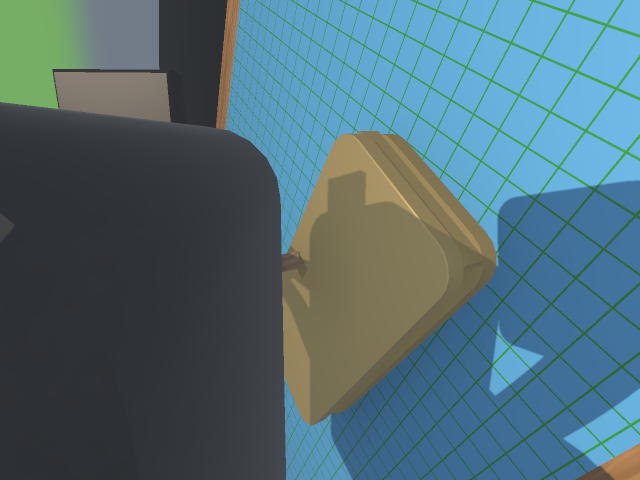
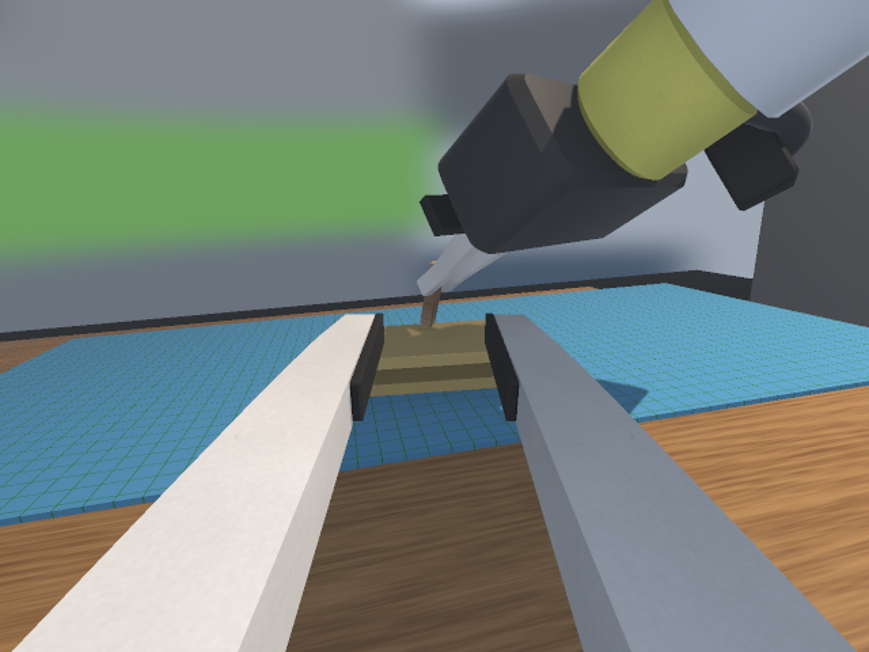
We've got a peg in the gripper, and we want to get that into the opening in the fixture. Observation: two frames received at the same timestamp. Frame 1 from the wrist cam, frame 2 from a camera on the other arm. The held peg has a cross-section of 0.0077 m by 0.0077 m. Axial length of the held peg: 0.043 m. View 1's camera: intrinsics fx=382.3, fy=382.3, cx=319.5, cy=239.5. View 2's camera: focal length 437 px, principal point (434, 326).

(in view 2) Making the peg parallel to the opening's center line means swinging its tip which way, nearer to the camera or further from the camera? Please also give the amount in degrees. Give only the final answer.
nearer, 9 deg

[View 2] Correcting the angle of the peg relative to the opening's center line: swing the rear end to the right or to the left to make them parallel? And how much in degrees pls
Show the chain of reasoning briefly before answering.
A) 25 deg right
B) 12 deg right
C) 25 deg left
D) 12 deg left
Tip at (427, 323)
20 mm back along its center line: (432, 296)
If it were straight, that would be at (425, 294)
The difference has a component of 6.0 px to the right
At about 1.48 px/mm, that's 6.0 / 1.48 = 4.1 mm
Its rear end leans asin(4.1 / 20) = 12° that way, so its tip points to the left
Final answer: D

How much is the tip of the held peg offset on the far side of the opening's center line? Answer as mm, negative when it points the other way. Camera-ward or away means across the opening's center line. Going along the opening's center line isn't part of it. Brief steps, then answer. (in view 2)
View 2: tip at (427, 323), opening at (425, 328)
View 1: tip at (293, 260), opening at (300, 267)
Let g be the gap along the axis, d the offset away from view 2's camera, and s the offset to the right in view 2
s ≈ 1.4 mm
In view 2 it looks 3.3 mm out along the axis: 0.96 g + 0.27 d = 3.3
In view 1 it looks -3.6 mm across the axis (down is positive): -0.87 d - 0.5 s = -3.6
Solving: g = 2.5 mm, d = 3.3 mm
Final answer: +3.3

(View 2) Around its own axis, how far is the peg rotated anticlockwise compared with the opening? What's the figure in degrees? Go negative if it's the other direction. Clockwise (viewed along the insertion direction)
-33

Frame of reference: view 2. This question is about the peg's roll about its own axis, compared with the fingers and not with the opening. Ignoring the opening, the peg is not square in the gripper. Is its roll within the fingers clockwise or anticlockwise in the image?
Anticlockwise

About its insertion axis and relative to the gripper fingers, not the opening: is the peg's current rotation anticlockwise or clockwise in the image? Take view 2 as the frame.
anticlockwise
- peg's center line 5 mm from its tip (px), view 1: (285, 262)
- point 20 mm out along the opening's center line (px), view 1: (261, 274)
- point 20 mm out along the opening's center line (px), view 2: (424, 299)
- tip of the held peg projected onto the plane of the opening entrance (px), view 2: (427, 326)
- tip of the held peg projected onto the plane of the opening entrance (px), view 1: (298, 259)

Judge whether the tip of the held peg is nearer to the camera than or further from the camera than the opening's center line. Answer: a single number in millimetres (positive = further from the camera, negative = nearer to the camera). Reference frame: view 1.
+0.5
